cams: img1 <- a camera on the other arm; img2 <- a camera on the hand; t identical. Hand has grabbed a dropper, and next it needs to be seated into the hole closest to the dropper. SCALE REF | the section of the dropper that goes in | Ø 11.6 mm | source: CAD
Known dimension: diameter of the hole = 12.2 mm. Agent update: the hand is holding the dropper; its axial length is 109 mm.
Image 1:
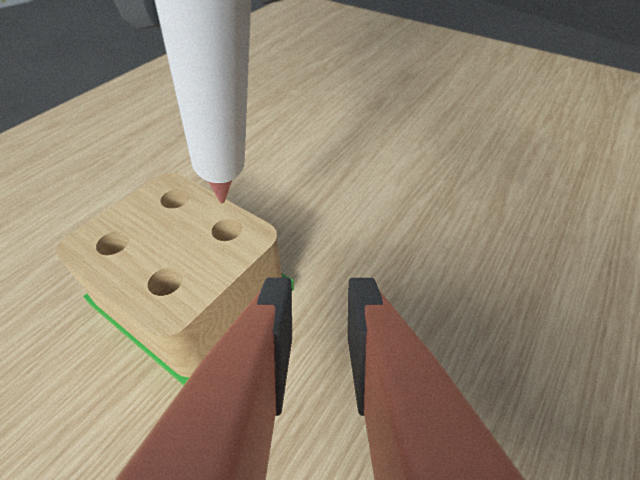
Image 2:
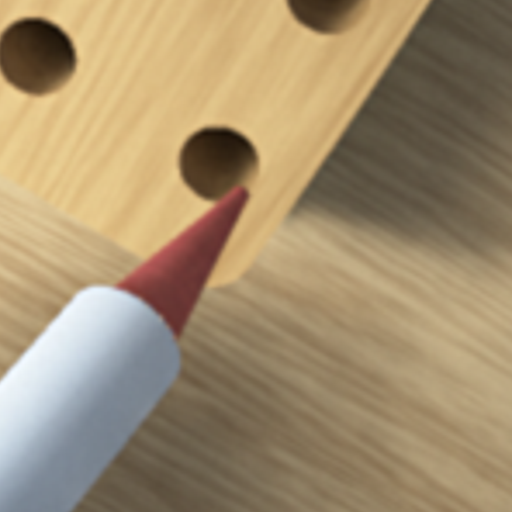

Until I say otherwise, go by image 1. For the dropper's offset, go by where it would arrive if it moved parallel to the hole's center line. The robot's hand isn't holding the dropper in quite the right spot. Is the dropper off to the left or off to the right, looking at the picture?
It's off to the right.
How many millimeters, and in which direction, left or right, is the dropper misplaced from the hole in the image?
1.0 mm, right
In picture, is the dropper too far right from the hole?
Yes
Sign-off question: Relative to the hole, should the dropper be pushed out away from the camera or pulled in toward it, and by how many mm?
In toward the camera, 4.3 mm
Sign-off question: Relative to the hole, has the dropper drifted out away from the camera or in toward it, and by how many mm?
Out away from the camera, 4.3 mm
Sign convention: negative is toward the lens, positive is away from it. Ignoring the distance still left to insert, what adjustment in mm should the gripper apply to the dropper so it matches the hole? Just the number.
-4.3
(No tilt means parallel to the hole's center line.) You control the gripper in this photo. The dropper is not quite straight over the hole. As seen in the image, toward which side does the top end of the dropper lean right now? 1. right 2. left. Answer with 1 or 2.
1
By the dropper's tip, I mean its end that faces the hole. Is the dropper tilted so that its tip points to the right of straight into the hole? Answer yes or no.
no
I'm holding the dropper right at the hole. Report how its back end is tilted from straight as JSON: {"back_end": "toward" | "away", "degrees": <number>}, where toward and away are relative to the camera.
{"back_end": "toward", "degrees": 26.0}
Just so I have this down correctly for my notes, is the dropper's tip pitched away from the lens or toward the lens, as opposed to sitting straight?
Away
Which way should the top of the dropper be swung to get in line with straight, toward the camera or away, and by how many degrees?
Away from the camera, 26.0°
